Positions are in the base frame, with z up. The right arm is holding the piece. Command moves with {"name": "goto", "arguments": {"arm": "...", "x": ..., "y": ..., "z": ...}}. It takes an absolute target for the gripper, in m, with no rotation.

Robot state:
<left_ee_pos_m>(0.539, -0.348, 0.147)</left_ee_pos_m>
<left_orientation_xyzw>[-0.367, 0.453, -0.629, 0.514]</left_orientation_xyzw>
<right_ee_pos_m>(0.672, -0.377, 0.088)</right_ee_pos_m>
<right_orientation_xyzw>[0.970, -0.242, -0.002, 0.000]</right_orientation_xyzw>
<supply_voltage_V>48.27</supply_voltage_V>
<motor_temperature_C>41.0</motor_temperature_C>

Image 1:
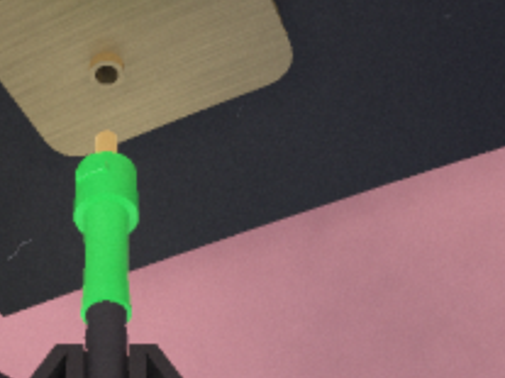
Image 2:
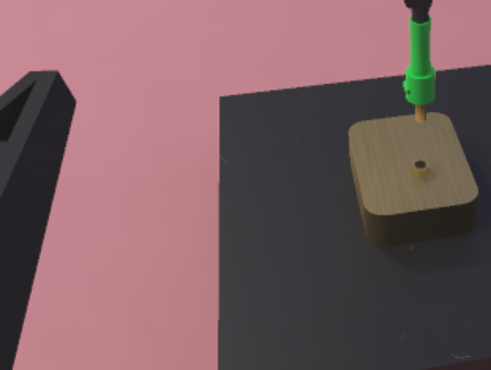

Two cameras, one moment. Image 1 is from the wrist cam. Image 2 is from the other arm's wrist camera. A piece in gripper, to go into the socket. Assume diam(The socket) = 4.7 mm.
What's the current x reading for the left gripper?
0.539 m
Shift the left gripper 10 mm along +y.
{"name": "goto", "arguments": {"arm": "left", "x": 0.539, "y": -0.338, "z": 0.147}}
